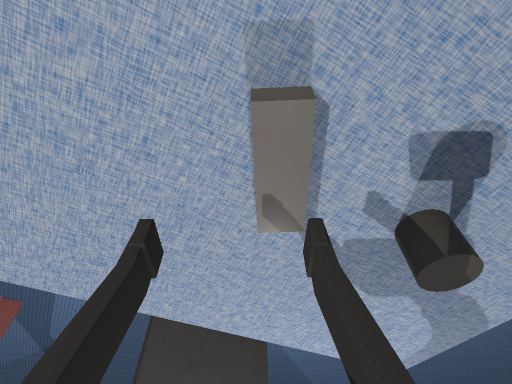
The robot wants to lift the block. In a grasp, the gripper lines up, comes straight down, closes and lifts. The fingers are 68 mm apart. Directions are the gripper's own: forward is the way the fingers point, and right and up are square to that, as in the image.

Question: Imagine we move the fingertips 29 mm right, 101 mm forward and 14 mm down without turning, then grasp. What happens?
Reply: It's held firmly, and lifts cleanly.

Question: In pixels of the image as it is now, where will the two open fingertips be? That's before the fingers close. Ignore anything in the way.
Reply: (234, 149) and (323, 149)
